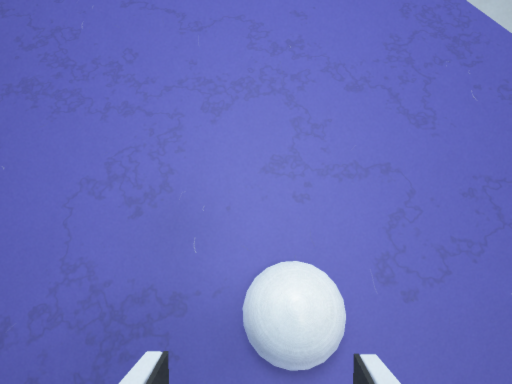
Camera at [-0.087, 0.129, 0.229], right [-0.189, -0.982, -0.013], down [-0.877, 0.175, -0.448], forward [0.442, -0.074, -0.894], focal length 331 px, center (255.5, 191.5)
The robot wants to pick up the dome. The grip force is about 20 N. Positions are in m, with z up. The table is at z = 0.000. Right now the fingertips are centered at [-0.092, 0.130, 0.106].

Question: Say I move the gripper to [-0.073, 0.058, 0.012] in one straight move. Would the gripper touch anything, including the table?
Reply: Yes

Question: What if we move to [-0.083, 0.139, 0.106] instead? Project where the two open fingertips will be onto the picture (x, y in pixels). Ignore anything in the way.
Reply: [140, 348] and [317, 350]
